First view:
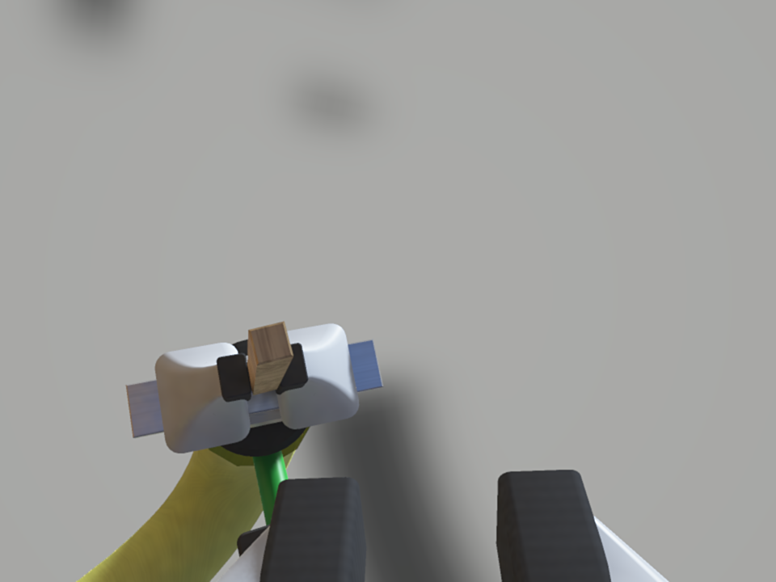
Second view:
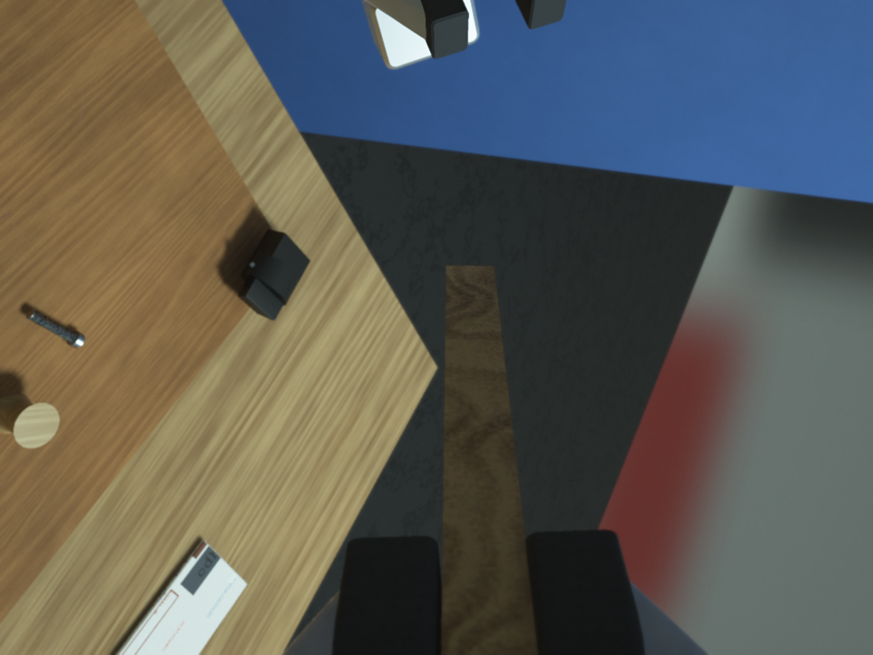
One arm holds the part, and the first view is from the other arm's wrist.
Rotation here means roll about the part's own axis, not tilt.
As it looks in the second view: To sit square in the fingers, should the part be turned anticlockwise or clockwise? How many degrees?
Anticlockwise, 4 degrees
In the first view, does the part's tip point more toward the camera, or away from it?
Toward
